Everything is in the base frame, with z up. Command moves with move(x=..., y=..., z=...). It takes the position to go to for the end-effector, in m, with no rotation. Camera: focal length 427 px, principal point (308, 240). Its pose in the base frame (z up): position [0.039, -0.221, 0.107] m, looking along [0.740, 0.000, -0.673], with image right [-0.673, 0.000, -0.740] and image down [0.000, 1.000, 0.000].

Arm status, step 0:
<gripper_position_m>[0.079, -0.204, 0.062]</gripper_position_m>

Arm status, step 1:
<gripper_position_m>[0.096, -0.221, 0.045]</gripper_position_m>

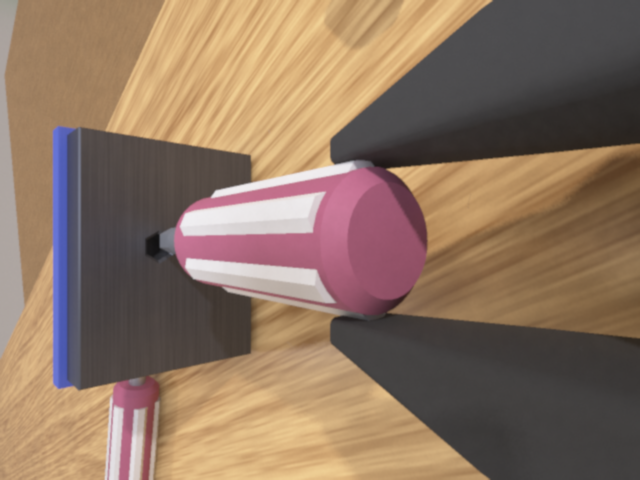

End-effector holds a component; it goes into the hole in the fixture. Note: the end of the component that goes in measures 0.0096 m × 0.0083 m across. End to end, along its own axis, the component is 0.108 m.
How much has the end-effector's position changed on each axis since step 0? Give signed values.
[0.017, -0.017, -0.017]

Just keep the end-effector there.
move(x=0.096, y=-0.221, z=0.045)
